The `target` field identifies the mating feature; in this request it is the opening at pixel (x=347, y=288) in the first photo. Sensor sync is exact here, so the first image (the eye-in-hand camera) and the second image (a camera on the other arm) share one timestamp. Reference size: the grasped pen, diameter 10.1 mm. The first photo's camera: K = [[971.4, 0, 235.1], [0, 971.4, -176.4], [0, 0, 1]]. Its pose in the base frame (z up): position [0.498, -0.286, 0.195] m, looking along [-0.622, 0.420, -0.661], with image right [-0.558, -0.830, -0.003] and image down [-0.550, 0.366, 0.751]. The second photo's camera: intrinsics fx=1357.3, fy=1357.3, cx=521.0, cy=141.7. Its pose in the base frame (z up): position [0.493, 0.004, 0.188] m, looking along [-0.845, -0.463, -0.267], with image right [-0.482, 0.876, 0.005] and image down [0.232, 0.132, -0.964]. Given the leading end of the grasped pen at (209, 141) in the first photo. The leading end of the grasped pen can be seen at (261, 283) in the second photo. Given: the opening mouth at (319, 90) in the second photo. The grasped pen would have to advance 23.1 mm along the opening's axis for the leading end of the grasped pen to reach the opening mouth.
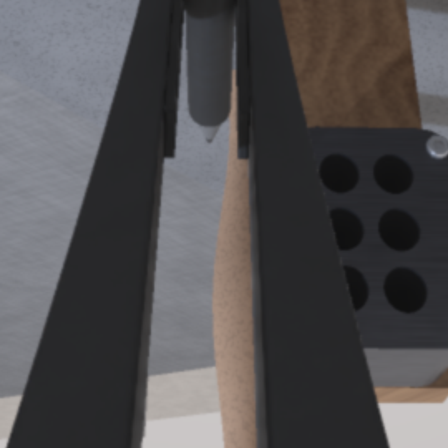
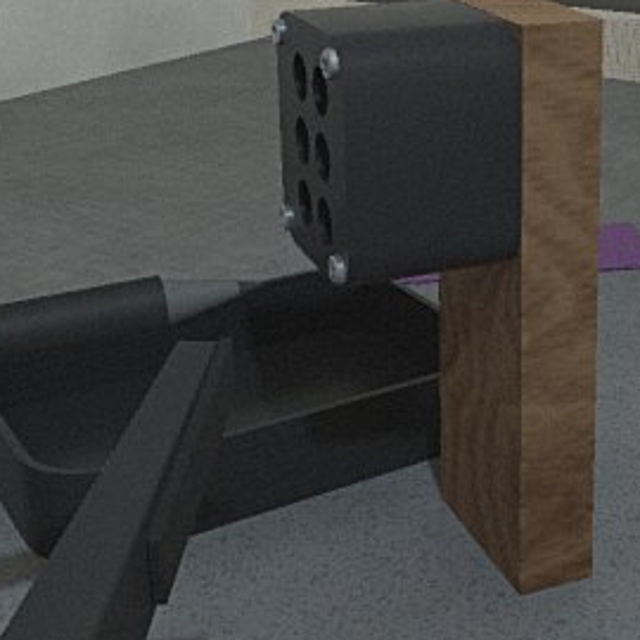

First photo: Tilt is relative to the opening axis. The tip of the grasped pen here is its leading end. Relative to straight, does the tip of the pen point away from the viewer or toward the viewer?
toward
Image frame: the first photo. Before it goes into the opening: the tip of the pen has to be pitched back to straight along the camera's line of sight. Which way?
Away from the lens
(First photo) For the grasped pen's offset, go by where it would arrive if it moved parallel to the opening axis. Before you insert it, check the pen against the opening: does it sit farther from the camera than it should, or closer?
Farther
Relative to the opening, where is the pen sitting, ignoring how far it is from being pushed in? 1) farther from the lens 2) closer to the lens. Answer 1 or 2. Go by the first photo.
1
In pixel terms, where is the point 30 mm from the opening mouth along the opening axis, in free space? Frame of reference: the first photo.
(363, 248)
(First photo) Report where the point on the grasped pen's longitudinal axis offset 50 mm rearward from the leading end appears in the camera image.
(209, 34)
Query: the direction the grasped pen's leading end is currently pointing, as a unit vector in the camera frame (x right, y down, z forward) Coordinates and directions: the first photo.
[-0.02, 0.69, 0.73]
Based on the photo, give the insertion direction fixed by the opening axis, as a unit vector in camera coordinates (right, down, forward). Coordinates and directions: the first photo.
[-0.03, 0.66, 0.75]
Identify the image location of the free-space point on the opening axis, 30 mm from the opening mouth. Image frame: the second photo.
(175, 105)
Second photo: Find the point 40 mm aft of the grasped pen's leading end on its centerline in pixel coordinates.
(35, 327)
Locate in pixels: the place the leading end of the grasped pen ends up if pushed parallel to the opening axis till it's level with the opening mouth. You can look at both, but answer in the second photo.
(379, 265)
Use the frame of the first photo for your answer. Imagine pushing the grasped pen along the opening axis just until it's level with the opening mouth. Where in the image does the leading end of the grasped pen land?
(208, 178)
